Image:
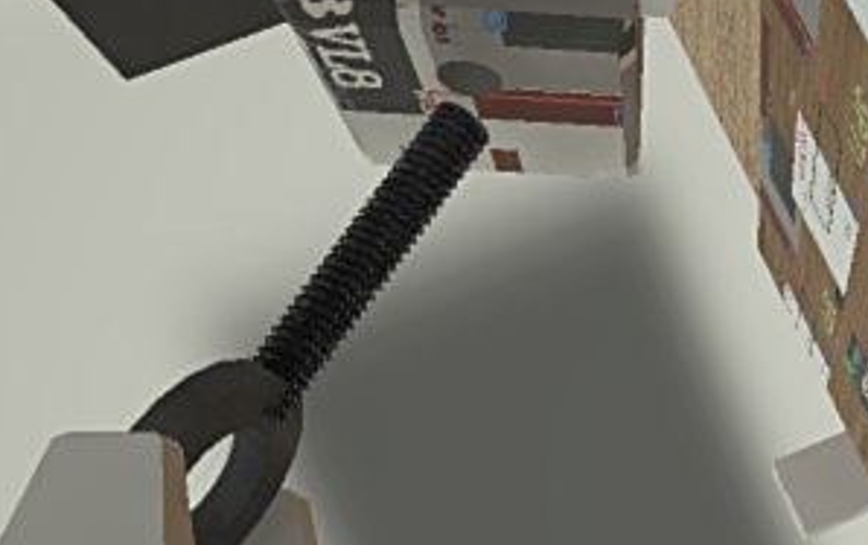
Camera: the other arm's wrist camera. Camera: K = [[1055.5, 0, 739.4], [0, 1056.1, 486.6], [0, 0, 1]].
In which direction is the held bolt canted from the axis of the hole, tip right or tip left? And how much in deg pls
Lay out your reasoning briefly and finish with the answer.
Tip at [465, 121]
30 mm back along its center line: [284, 367]
If it were straight, that would be at [444, 419]
The difference has a component of 164.7 px left
At about 11.49 px/mm, that's 164.7 / 11.49 = 14.3 mm
Its back end leans asin(14.3 / 30) = 28° that way, so its tip points right
Answer: right, 28°
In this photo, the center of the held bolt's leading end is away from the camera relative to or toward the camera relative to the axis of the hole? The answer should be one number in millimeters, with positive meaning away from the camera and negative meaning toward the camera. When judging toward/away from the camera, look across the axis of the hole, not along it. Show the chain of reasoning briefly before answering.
Tip at [465, 121], hole at [469, 79]
Gap along the axis ≈ 3.1 mm
Pushed straight in, it lands at [467, 92]
Its miss has a component of 13.5 px away from the camera
Scale that way ≈ 5.29 px/mm
Offset = 13.5 / 5.29 = 2.6 mm
Answer: 2.6
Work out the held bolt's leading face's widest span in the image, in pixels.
64 px
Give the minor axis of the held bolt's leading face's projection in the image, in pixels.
23 px
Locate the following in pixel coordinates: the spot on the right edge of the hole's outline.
[502, 84]
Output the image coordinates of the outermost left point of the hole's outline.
[435, 73]
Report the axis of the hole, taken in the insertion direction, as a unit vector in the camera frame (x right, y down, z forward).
[0.02, -0.99, 0.17]
